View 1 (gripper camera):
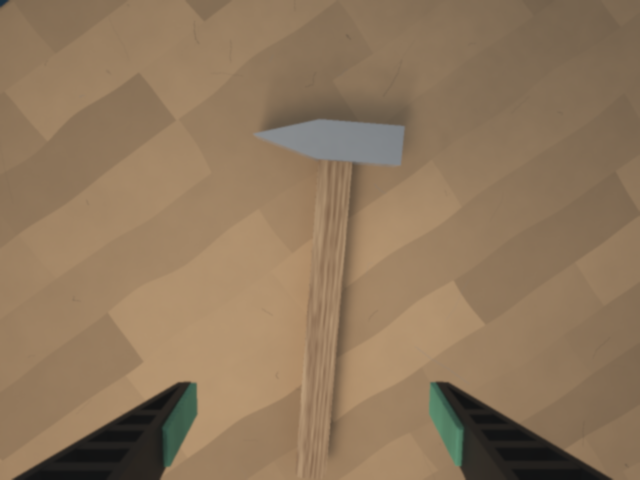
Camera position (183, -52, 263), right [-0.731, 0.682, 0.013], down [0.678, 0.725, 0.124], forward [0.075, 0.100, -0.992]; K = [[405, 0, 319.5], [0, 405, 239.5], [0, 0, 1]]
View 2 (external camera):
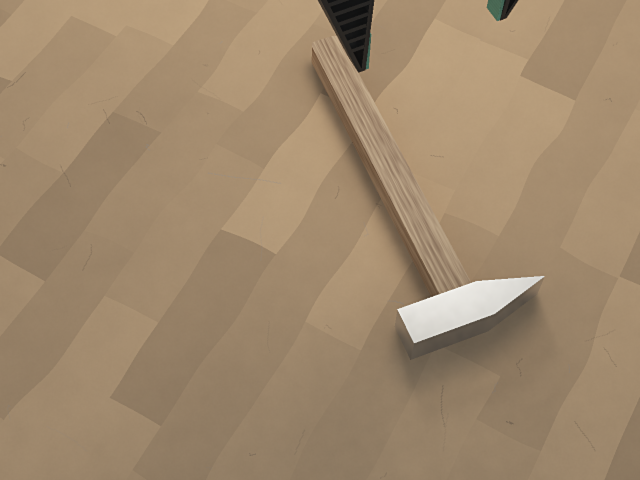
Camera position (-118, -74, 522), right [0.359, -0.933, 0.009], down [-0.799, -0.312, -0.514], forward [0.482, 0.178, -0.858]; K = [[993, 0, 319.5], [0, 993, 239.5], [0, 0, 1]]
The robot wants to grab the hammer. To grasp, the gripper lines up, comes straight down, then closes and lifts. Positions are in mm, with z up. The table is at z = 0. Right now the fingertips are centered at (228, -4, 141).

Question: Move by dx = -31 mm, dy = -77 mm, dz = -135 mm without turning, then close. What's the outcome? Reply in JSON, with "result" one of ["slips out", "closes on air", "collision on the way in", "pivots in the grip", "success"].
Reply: {"result": "collision on the way in"}
